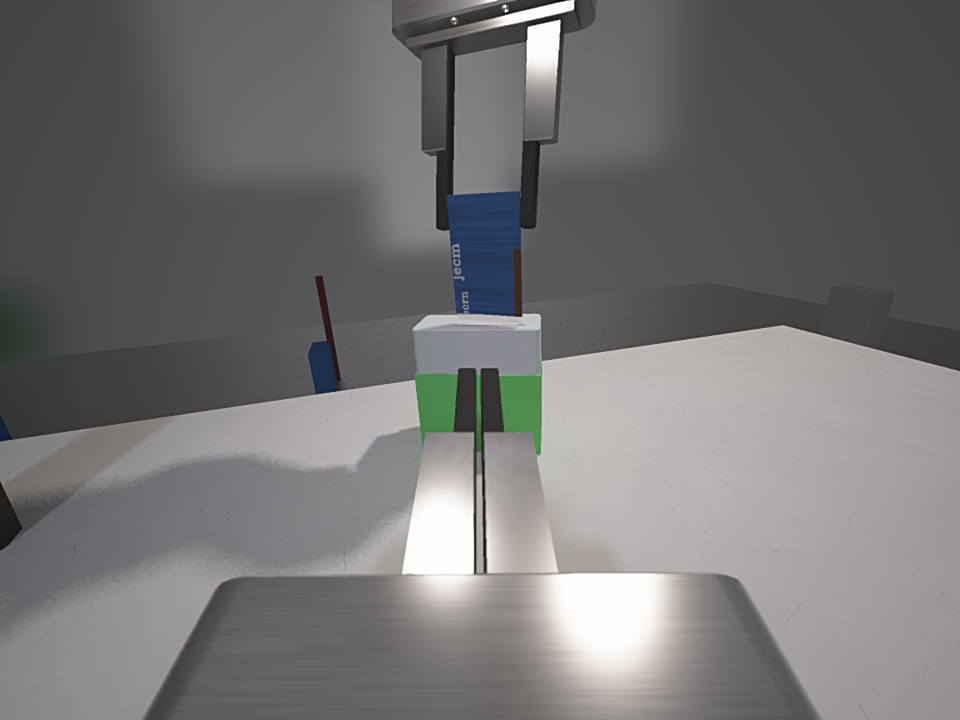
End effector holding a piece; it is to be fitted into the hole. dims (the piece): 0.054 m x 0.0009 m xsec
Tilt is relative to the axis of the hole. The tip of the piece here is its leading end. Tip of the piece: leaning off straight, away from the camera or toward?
Away
